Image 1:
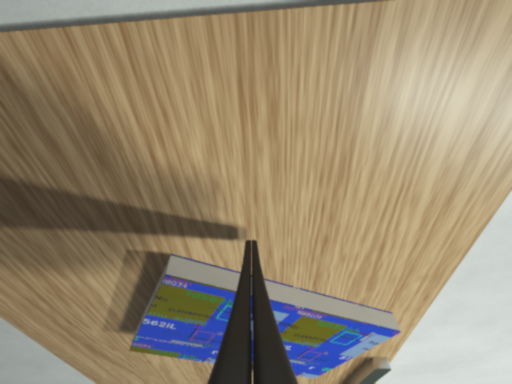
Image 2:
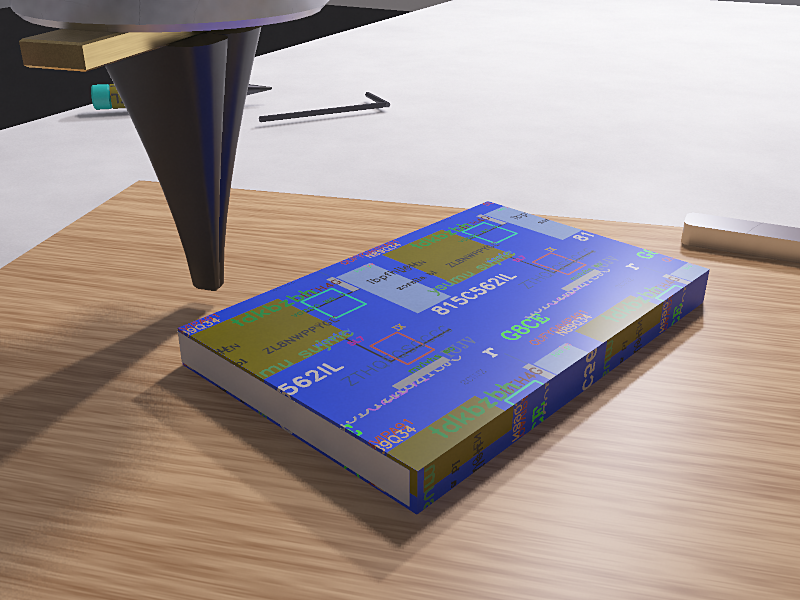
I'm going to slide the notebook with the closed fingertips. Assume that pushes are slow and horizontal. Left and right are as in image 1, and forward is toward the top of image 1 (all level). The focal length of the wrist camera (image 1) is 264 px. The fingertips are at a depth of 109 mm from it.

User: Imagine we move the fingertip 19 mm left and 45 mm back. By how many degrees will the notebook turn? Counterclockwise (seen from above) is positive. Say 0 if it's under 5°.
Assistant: 14
